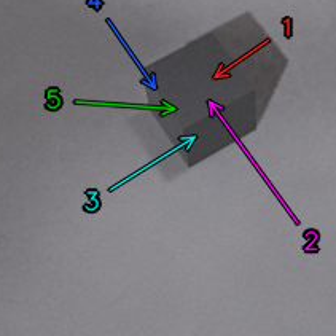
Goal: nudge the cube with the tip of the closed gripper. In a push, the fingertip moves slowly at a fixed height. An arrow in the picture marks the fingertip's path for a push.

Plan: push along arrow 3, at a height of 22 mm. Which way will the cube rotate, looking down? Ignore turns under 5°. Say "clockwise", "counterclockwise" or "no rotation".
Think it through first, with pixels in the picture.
The push goes from [110, 189] to [194, 137].
In the picture, it goes mostly right.
The center of mass is at [200, 100]. Projected to the push's height, it's at [199, 91].
The push's line passes below the center of mass.
Pushing right, below the center of mass, turns it counterclockwise.
Answer: counterclockwise
